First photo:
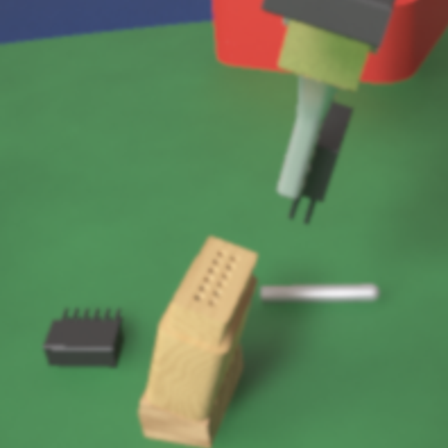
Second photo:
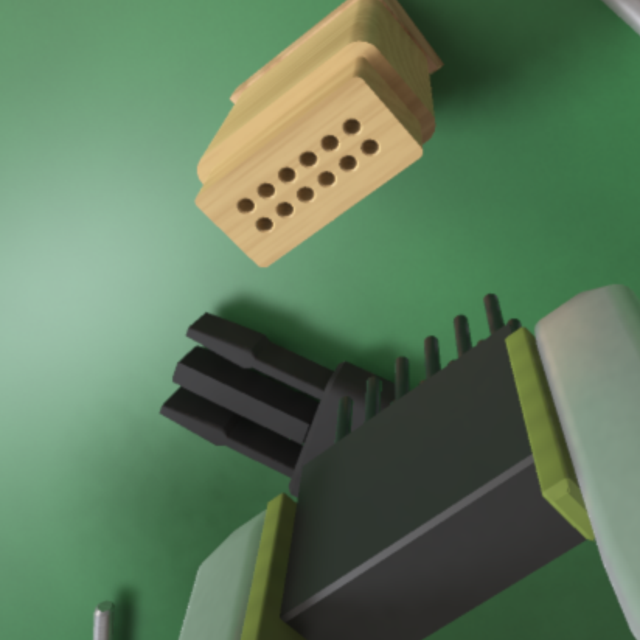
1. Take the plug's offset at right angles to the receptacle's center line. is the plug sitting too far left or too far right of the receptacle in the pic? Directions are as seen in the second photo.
too far right
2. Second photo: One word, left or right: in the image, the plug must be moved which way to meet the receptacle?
left
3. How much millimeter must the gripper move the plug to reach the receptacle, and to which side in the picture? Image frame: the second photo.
15 mm to the left
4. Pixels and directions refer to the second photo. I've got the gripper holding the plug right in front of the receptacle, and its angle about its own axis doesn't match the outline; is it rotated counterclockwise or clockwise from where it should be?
It's rotated 2° counterclockwise from where it should be.
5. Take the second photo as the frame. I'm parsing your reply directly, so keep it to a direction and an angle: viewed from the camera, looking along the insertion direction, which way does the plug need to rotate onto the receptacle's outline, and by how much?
clockwise 2°
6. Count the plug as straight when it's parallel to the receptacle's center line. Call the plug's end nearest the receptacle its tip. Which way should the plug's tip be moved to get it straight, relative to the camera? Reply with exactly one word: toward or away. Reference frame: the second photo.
toward
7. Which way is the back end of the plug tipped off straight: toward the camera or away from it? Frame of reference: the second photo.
The back end is tipped toward the camera.
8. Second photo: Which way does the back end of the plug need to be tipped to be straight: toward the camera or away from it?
The back end needs to be tipped away from the camera.
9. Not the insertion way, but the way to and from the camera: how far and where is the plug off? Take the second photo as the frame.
5 mm too far from the camera
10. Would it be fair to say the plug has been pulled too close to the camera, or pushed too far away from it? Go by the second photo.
pushed
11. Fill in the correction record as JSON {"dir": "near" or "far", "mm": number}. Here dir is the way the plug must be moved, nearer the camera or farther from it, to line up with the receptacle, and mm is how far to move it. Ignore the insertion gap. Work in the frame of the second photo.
{"dir": "near", "mm": 5}
